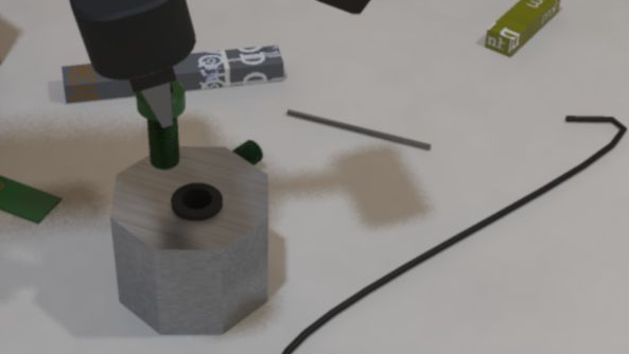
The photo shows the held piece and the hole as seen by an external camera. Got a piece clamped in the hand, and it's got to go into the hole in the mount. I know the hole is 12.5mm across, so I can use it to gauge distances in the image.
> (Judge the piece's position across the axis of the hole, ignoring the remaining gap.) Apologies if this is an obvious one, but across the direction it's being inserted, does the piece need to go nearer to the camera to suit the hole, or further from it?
nearer

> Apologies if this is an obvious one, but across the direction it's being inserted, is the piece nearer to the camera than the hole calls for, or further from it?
further

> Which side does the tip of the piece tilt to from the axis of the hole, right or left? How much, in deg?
0 deg
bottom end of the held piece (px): (165, 161)
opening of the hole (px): (196, 198)
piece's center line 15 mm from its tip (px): (163, 131)
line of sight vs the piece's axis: 51 deg
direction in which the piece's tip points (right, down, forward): [-0.03, 0.77, 0.64]
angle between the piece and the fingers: 11 deg
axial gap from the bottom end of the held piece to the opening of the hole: 0.0158 m
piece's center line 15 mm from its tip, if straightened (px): (163, 131)
